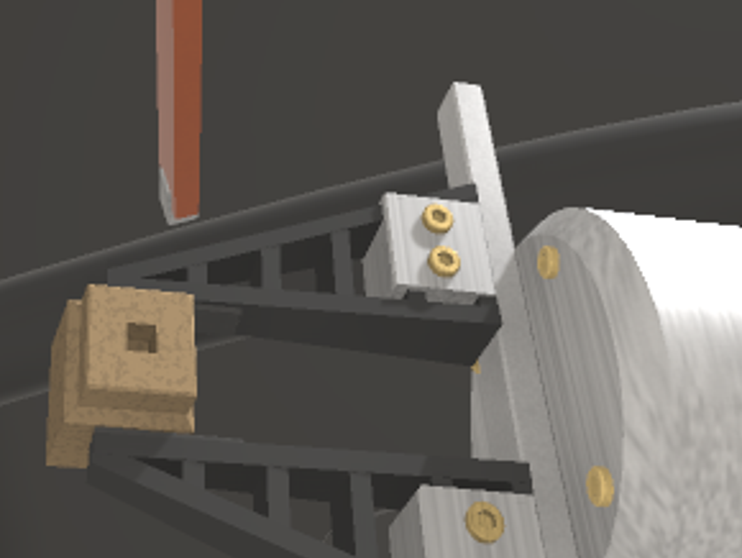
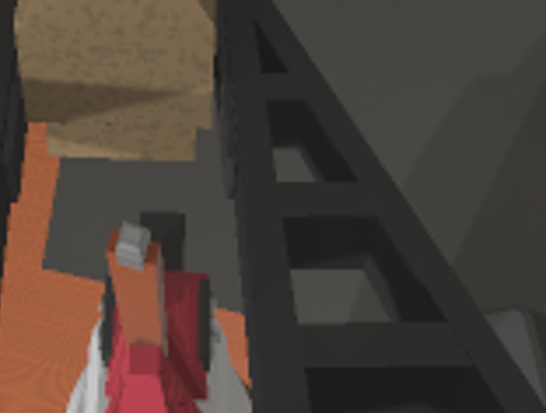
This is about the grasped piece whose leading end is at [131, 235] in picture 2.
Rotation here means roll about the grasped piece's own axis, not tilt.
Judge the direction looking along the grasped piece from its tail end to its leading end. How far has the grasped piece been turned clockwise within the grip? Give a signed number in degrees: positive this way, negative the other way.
-14
